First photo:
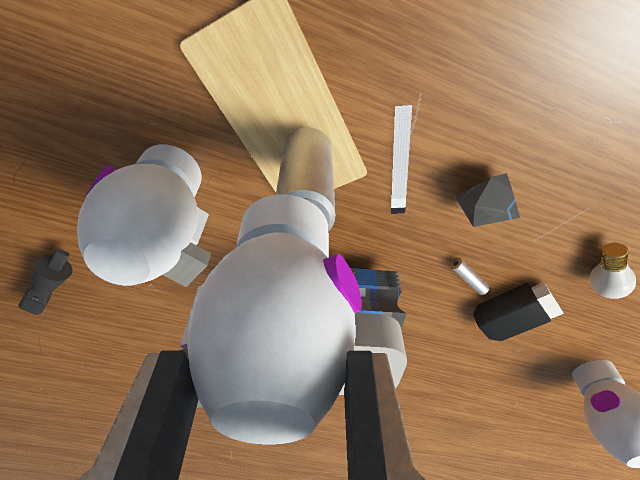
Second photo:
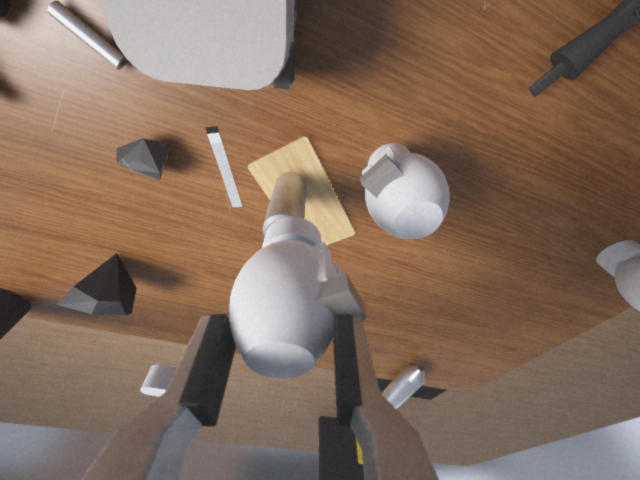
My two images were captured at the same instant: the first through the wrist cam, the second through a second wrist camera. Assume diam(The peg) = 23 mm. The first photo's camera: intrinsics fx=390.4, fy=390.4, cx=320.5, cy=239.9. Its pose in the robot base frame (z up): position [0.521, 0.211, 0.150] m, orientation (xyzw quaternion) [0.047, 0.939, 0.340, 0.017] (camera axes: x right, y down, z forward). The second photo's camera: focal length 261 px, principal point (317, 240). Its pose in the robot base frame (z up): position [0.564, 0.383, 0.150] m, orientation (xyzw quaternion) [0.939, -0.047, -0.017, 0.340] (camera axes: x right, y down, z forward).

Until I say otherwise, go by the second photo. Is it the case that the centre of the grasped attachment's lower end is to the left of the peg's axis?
no

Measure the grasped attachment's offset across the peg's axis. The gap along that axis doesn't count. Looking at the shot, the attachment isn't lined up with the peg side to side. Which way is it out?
Right

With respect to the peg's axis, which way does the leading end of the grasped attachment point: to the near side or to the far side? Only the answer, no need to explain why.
far side

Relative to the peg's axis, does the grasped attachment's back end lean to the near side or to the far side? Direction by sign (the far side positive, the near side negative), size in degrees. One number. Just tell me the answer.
-3
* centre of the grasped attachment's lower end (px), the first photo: (285, 229)
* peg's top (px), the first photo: (303, 219)
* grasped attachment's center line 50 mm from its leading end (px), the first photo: (271, 355)
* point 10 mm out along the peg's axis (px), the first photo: (302, 237)
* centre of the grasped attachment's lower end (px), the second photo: (293, 240)
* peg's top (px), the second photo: (282, 233)
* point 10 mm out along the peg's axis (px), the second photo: (280, 245)
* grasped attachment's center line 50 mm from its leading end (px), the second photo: (284, 317)
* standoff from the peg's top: 5.6 mm
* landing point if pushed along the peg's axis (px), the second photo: (294, 233)
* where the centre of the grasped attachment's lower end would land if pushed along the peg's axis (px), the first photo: (286, 219)
